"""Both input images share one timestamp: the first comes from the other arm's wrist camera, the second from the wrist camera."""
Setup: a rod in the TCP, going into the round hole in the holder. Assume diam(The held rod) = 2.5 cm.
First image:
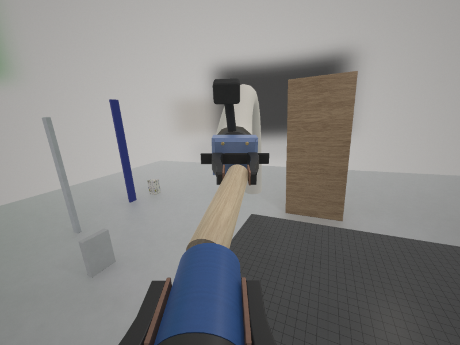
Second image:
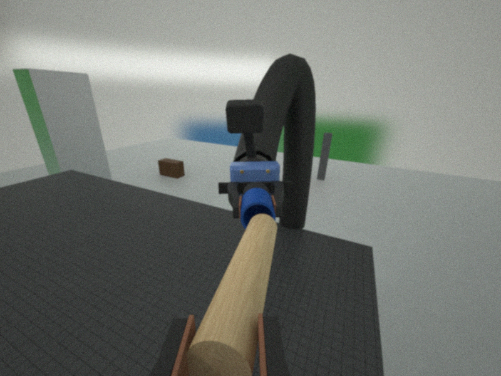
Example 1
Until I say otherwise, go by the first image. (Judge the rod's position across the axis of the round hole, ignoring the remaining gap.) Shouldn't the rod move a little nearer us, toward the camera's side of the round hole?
Yes

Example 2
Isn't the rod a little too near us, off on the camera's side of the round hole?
No

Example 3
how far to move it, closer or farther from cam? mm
closer, 3.3 mm

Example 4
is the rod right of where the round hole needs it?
no

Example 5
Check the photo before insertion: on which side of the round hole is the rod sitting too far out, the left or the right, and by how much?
The left, 3.2 mm

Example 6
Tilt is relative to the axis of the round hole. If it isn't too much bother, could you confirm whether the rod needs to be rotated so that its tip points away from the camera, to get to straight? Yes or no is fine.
No

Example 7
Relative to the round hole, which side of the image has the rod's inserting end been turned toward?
Left

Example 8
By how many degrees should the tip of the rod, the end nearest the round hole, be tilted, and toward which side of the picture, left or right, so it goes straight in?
11° to the right

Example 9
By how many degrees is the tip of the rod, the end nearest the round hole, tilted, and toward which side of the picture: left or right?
11° to the left
